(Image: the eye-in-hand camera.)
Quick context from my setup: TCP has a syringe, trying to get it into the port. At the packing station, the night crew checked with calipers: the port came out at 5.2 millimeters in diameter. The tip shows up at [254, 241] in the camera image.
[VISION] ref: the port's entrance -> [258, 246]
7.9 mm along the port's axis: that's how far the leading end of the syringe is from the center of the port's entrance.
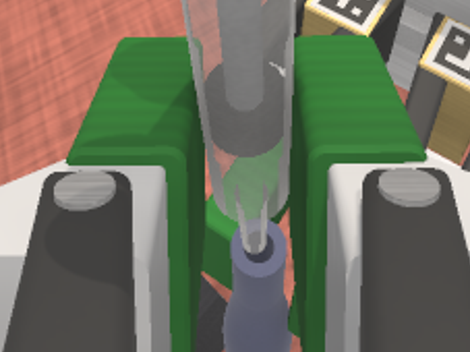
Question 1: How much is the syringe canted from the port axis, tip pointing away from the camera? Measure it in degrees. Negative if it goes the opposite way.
0
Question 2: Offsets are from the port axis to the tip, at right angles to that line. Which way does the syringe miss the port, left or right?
left
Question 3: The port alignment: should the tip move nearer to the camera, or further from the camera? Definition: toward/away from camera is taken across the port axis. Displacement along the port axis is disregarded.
further
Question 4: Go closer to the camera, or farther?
Farther.
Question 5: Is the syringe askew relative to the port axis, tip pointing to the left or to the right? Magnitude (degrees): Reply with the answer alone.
1 degree right
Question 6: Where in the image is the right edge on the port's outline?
[274, 247]
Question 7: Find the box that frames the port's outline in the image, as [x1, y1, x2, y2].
[243, 230, 274, 263]
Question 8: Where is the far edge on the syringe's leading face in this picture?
[254, 229]
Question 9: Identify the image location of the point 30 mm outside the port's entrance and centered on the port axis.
[259, 175]
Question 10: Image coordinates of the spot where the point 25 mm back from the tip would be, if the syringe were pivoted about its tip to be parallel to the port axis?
[254, 178]
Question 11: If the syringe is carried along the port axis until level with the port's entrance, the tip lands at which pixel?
[254, 257]
